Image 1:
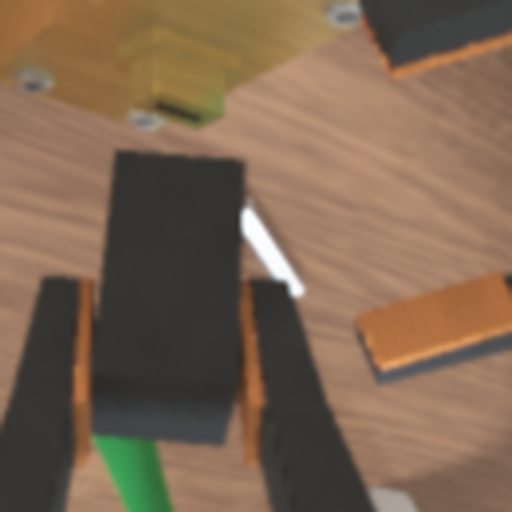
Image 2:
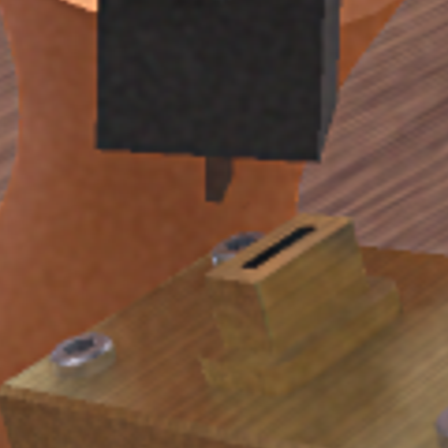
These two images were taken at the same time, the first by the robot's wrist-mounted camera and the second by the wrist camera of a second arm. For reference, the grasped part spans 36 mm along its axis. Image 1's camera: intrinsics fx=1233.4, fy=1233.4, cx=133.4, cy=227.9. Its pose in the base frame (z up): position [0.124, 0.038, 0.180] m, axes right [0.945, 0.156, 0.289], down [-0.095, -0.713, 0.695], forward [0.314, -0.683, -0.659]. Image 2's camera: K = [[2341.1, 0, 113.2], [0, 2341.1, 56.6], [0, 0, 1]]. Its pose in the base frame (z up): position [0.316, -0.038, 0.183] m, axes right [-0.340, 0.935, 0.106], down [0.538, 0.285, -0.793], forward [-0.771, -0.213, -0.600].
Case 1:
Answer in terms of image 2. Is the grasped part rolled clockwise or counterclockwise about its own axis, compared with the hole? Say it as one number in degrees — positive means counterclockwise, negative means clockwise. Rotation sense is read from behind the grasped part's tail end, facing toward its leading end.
+36.2

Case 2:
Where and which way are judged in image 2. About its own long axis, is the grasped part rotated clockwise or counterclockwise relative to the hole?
Counterclockwise

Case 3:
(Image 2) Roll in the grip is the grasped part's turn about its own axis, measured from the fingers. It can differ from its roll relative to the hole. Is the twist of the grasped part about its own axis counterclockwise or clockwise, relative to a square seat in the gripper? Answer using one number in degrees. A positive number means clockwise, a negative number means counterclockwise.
+1.6

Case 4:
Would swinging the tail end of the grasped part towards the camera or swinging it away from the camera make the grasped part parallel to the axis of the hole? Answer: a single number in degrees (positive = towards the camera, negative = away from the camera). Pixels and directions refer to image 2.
+1.1

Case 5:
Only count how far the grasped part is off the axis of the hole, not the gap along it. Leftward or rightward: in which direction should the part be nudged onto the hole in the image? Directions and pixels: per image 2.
Rightward

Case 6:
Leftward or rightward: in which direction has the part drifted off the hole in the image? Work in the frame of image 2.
Leftward

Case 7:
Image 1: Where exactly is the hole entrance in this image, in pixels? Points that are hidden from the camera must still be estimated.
[178, 112]

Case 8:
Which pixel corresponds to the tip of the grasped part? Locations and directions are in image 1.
[178, 162]

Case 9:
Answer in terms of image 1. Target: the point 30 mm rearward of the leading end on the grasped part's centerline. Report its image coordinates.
[163, 364]

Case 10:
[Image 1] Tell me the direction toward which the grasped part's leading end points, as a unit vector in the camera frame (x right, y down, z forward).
[0.08, -0.82, 0.56]

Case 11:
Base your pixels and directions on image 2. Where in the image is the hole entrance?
[278, 247]

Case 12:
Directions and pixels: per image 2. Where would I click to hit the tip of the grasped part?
[219, 188]

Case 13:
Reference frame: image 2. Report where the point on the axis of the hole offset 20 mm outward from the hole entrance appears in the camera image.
[213, 2]

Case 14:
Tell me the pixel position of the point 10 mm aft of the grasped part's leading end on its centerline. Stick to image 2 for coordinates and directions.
[222, 61]

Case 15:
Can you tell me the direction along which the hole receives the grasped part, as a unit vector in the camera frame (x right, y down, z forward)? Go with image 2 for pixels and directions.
[0.26, 0.93, 0.27]

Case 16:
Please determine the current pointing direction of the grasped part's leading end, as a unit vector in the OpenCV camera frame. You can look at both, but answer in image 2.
[-0.01, 0.97, 0.25]

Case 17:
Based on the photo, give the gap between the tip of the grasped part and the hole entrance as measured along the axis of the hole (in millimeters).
6 mm

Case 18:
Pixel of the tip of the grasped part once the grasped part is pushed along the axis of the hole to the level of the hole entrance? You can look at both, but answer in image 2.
[237, 256]

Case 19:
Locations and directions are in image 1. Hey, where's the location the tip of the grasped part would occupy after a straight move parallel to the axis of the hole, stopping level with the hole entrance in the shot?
[178, 122]

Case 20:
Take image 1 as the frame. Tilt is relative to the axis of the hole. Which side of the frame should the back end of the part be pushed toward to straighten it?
Right
